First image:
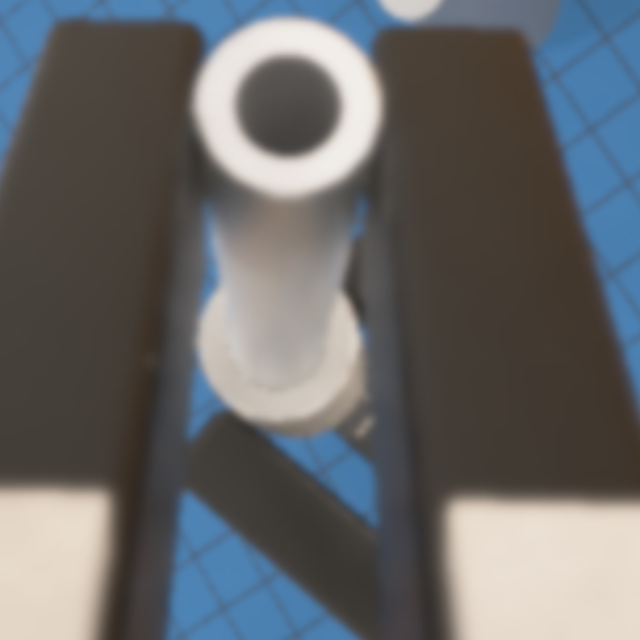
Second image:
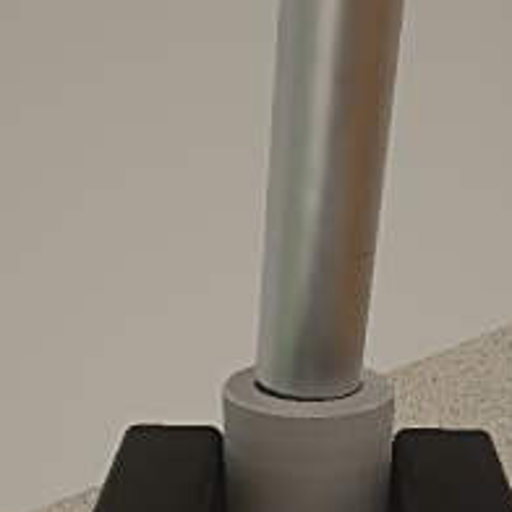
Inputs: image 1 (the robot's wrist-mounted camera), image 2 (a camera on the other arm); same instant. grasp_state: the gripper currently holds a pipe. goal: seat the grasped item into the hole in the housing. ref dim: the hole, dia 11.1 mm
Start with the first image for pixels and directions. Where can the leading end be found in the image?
(277, 339)
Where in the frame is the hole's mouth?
(277, 339)
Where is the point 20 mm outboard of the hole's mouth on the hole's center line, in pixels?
(258, 311)
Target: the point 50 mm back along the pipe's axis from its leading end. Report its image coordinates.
(281, 250)
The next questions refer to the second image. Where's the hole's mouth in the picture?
(308, 383)
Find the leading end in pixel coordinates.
(308, 376)
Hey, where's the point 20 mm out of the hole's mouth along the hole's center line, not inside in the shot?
(311, 179)
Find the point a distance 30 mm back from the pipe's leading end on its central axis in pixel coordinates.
(336, 57)
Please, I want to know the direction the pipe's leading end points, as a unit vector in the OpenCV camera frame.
[-0.08, 0.87, 0.49]
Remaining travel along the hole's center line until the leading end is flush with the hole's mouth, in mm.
0.8 mm
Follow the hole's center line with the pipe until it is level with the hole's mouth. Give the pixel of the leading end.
(307, 384)
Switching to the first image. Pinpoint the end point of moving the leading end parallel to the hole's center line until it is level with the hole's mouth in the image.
(277, 340)
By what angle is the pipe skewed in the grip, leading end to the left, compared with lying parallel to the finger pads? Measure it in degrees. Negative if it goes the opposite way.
0
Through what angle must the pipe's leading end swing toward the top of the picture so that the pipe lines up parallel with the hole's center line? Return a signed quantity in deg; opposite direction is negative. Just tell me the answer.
0
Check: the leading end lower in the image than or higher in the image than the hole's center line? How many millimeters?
lower, 0.1 mm
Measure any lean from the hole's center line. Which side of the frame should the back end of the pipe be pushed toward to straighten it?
Left
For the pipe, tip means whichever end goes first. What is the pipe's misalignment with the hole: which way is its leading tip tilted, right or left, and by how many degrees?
Left, 6 degrees
